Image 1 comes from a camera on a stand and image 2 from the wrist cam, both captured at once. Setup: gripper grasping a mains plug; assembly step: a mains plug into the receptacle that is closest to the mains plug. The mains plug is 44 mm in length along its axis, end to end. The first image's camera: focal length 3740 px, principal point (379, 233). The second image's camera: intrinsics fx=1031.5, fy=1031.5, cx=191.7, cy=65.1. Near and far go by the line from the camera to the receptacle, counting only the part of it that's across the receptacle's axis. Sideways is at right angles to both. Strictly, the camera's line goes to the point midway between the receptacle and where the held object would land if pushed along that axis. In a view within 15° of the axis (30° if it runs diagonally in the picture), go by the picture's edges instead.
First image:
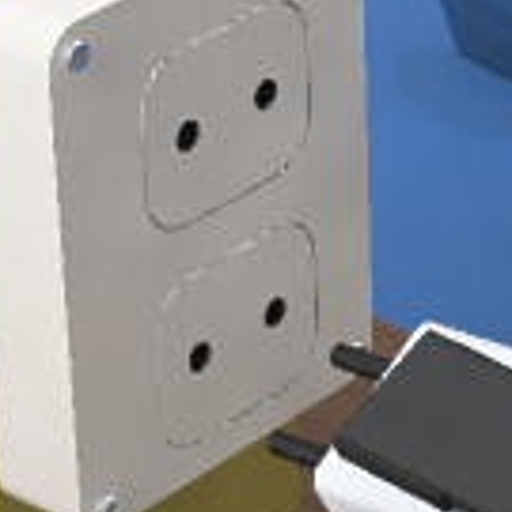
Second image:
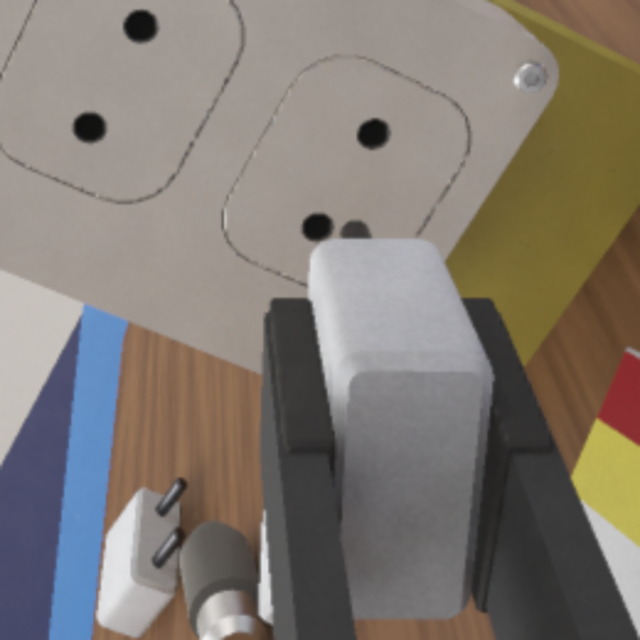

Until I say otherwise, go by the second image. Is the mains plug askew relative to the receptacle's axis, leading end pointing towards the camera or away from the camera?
away
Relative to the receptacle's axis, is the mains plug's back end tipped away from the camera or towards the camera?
towards
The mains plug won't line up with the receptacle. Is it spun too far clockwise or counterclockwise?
It's spun 27° too far counterclockwise.
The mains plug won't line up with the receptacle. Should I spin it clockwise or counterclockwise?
Spin it 27° clockwise.
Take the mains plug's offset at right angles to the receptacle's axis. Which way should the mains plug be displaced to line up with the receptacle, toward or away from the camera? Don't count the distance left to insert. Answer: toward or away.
toward
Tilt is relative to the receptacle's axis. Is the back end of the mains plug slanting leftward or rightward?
It slants leftward.
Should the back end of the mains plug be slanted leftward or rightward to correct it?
It should be slanted rightward.
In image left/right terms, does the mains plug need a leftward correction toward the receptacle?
No
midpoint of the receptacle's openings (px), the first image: (237, 334)
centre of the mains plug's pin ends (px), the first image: (305, 397)
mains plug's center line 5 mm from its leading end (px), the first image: (328, 405)
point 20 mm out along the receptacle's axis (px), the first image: (327, 371)
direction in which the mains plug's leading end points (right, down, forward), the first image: [-0.76, -0.24, 0.60]
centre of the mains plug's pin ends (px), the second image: (351, 289)
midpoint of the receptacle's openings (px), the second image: (345, 181)
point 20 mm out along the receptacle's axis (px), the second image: (369, 241)
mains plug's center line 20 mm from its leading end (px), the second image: (372, 368)
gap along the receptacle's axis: 21.7 mm
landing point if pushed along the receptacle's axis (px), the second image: (327, 219)
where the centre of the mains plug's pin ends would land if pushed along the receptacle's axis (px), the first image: (208, 356)
